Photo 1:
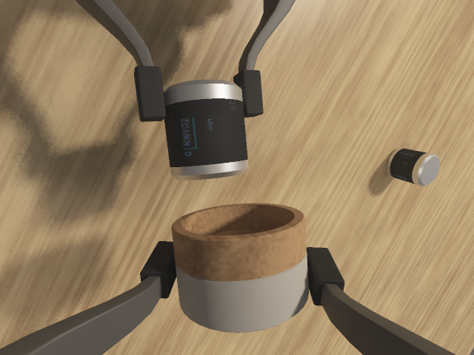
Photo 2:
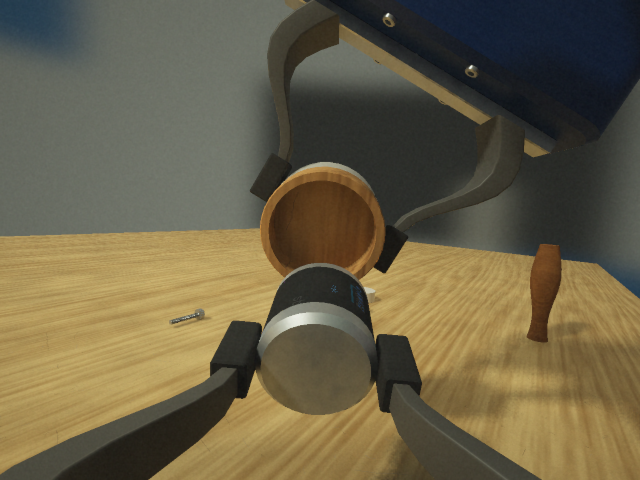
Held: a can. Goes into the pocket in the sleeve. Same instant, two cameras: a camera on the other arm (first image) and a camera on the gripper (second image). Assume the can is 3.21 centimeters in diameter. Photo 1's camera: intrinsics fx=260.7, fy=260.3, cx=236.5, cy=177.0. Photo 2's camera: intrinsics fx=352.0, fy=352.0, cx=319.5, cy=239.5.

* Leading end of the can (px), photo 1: [210, 175]
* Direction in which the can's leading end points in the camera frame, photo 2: [0.05, -0.33, 0.94]
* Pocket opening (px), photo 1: [237, 217]
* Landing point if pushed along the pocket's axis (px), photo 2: [323, 285]
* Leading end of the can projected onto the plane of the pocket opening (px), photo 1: [213, 208]
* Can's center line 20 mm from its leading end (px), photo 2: [318, 336]
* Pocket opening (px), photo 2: [322, 234]
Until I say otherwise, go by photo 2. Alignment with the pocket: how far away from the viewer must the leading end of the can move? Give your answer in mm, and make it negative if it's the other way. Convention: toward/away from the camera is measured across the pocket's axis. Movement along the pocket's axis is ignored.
-20.3
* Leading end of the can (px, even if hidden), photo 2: [321, 303]
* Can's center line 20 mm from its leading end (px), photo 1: [205, 127]
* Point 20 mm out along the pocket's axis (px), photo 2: [318, 254]
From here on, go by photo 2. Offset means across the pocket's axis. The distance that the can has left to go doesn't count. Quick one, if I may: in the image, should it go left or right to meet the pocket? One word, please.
left
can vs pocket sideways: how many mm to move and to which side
3.3 mm, left
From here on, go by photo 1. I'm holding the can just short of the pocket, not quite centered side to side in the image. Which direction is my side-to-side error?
Leftward.
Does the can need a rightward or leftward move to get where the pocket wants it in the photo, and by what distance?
Rightward, 9.0 mm
